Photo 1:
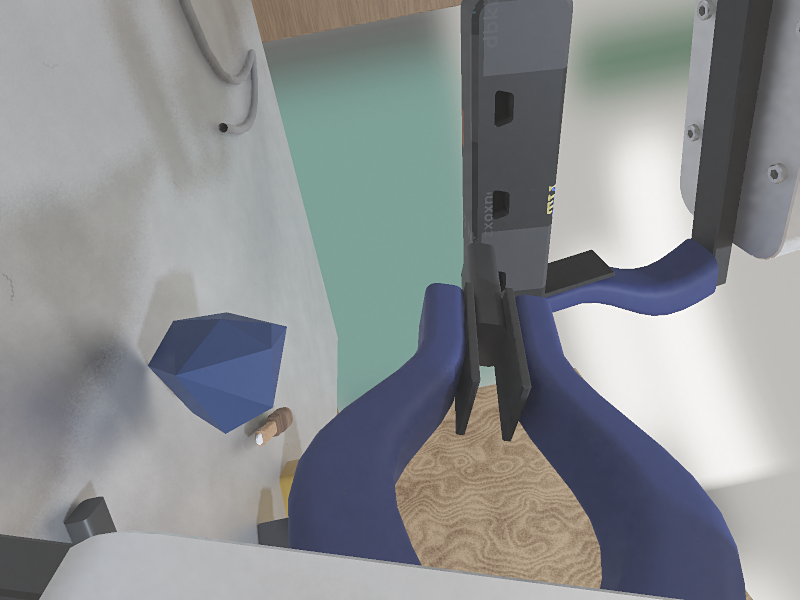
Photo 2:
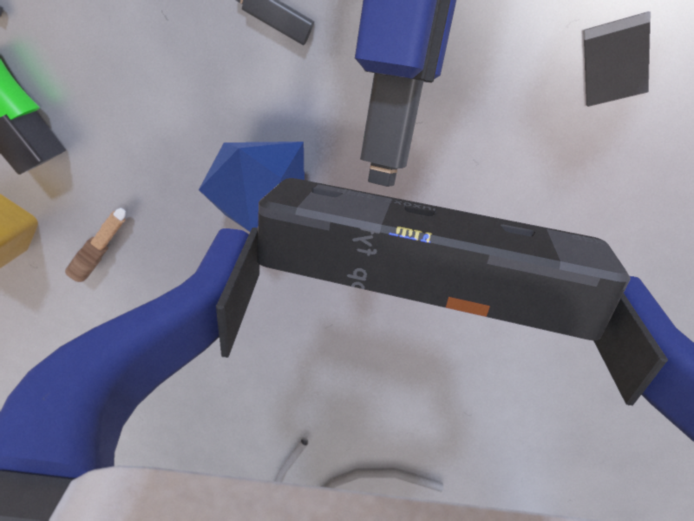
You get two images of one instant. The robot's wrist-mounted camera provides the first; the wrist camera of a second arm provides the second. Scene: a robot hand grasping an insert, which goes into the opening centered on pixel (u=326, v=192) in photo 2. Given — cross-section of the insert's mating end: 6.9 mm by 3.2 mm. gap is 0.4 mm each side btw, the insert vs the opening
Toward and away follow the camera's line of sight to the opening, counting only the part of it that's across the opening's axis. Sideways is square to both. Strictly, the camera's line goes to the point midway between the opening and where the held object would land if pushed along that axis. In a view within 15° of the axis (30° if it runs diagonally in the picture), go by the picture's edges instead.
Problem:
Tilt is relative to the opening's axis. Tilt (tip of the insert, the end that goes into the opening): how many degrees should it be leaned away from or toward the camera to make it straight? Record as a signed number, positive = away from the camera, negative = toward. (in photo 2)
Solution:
7°

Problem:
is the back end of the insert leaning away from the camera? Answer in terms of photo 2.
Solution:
yes

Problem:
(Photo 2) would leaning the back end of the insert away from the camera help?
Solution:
no

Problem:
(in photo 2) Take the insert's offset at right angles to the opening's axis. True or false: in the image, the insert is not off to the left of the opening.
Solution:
True

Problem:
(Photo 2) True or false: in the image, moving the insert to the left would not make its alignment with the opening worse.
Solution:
True

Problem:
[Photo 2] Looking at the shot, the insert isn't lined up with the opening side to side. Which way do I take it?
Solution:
Left

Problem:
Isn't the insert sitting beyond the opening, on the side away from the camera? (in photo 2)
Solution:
Yes

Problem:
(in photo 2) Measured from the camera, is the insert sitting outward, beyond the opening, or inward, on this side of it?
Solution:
Outward

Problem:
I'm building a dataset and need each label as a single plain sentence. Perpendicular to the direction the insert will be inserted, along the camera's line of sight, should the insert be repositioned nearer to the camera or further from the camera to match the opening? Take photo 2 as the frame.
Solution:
It should be repositioned nearer to the camera.
